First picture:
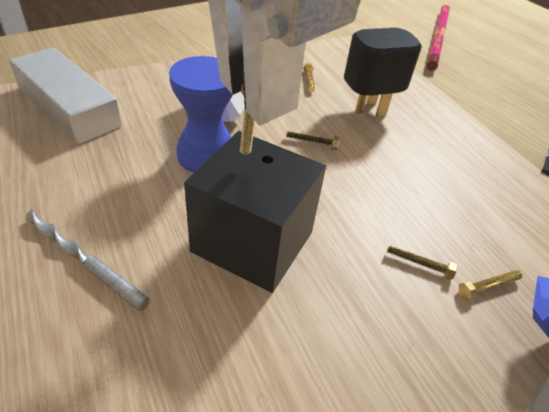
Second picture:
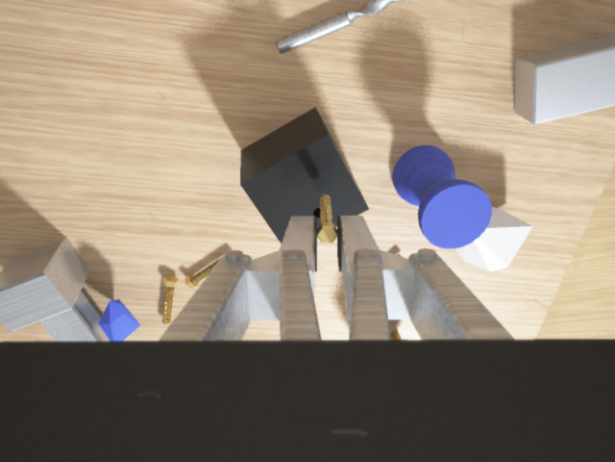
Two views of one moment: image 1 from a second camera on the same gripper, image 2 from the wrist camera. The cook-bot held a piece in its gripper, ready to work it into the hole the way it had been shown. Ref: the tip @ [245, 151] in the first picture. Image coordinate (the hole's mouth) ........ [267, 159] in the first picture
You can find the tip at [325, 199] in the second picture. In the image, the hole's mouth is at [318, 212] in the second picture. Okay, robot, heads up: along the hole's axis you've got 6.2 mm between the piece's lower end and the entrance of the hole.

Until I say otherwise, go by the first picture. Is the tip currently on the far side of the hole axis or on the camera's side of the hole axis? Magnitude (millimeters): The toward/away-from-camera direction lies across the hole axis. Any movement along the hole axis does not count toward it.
Camera's side, 3.7 mm

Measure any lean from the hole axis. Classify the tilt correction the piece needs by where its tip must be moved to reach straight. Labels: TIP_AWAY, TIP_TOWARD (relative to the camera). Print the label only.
TIP_TOWARD

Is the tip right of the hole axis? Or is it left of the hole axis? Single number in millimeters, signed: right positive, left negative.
-8.1

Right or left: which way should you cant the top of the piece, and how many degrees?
Left, 3 degrees

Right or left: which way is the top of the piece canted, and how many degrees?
Right, 3 degrees
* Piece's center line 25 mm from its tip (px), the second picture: [327, 231]
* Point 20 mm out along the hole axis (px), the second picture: [325, 238]
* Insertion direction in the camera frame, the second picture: [-0.11, -0.48, 0.87]
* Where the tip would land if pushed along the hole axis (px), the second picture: [322, 192]
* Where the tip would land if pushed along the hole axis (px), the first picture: [244, 164]

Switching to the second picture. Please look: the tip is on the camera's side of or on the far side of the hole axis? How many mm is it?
Camera's side, 8.1 mm
